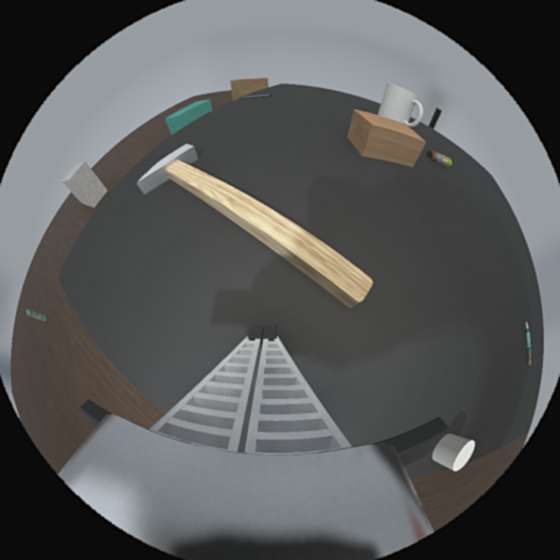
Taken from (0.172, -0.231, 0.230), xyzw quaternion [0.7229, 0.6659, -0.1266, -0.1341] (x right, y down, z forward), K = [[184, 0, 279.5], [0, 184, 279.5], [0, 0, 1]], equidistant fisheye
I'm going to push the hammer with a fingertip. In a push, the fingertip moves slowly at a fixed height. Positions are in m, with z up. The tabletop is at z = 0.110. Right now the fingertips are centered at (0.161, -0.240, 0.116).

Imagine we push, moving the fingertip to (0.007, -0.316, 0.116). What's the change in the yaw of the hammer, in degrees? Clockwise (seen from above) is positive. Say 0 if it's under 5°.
-12

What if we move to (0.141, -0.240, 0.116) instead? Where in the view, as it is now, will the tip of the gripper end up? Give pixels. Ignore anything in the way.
(262, 302)

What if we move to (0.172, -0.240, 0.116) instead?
(265, 350)

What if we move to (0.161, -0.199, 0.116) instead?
(329, 326)
